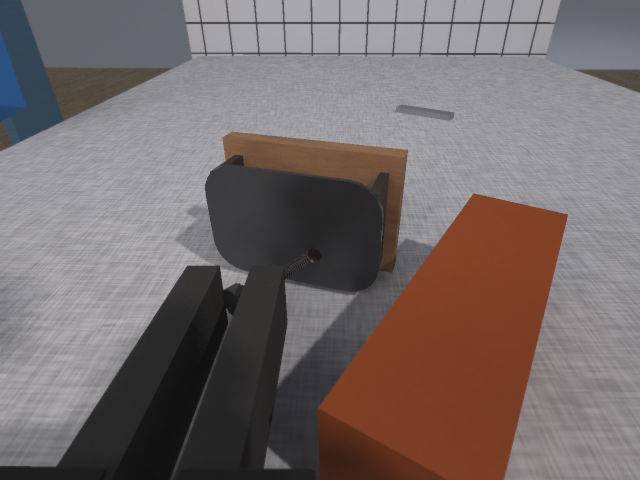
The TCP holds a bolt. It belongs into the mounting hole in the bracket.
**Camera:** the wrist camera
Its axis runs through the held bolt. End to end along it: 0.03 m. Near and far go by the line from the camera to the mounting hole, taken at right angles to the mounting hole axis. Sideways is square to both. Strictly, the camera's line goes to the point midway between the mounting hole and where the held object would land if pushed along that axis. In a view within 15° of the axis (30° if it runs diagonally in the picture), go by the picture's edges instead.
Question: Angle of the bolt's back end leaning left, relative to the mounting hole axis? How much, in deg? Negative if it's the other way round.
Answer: +20
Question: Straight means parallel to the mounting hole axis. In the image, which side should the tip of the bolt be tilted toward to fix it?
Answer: Left
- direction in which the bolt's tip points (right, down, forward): [0.64, -0.40, 0.66]
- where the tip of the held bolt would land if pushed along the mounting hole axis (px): [308, 255]
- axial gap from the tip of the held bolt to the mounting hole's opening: 2 mm
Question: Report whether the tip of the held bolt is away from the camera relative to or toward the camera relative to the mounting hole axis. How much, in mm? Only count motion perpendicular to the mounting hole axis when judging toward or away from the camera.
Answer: away, 1 mm
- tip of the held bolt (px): [305, 259]
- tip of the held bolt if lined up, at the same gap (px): [311, 259]
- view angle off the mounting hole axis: 39 degrees
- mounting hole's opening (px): [314, 255]
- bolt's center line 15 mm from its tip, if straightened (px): [287, 286]
